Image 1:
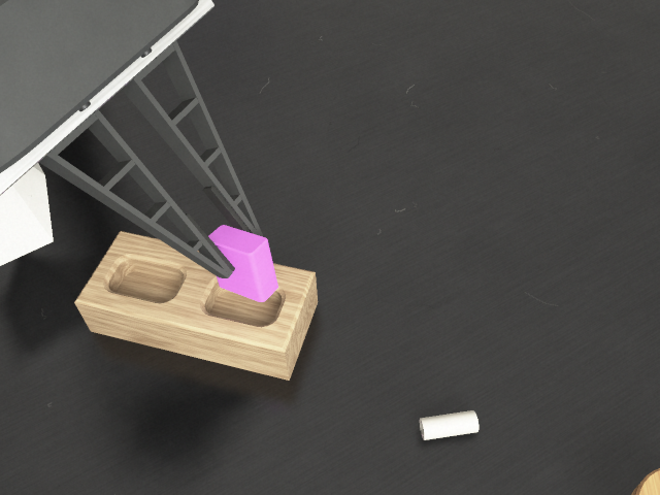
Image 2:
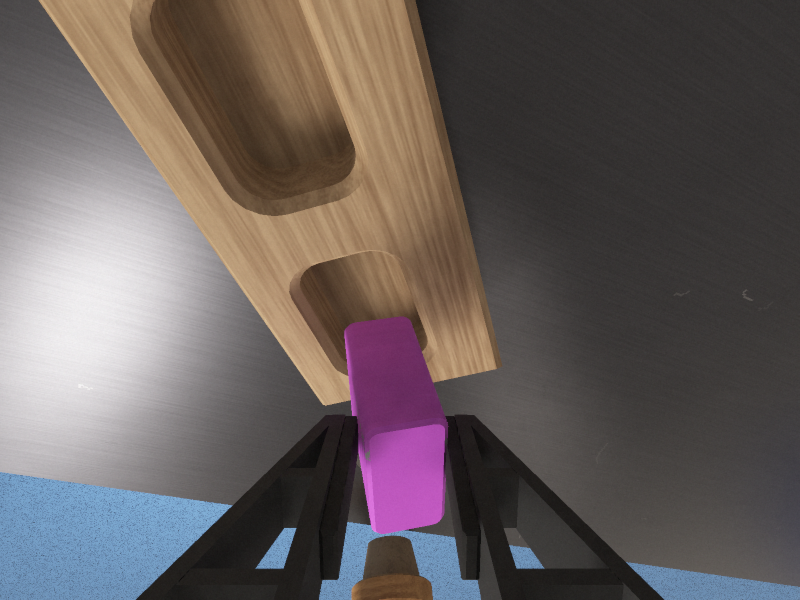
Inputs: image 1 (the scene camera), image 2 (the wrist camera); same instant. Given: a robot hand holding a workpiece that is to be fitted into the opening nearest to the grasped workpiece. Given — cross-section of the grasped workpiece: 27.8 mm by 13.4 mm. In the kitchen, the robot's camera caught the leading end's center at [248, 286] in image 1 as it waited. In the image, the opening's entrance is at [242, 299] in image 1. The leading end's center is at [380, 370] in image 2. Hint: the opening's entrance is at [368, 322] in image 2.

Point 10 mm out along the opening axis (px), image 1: [240, 287]
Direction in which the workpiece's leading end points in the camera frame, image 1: [0.13, 0.78, 0.61]
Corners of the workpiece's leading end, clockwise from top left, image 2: [346, 324], [407, 316], [408, 410], [355, 419]
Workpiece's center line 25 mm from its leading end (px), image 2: [404, 466]
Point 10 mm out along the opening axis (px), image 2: [369, 358]
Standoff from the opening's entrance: 10.5 mm
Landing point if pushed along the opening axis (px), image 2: [378, 332]
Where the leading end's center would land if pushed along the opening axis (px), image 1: [251, 299]
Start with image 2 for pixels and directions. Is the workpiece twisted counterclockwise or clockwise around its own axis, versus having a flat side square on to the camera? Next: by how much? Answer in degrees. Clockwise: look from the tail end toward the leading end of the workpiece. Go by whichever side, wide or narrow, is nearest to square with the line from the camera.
Clockwise, 8.3°
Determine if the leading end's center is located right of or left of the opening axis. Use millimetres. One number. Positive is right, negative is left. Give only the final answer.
2.1
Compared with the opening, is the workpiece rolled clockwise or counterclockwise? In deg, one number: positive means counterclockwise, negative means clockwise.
-16.0
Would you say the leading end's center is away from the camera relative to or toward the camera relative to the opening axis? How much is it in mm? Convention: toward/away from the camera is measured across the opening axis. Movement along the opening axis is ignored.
Away, 3.6 mm
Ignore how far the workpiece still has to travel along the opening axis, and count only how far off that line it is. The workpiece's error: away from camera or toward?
Away from the camera.
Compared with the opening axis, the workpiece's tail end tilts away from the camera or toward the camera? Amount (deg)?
Toward, 11.4°
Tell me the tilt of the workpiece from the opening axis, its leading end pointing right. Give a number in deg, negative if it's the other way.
-7.7
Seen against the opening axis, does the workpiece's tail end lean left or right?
Right
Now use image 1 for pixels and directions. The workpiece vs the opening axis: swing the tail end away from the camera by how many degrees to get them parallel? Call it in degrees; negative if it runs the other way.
-13.6
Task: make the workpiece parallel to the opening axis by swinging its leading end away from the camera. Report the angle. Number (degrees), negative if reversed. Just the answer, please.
13.6
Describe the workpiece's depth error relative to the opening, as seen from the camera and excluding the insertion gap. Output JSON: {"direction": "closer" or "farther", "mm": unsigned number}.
{"direction": "closer", "mm": 1.2}
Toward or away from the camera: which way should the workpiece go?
Away from the camera
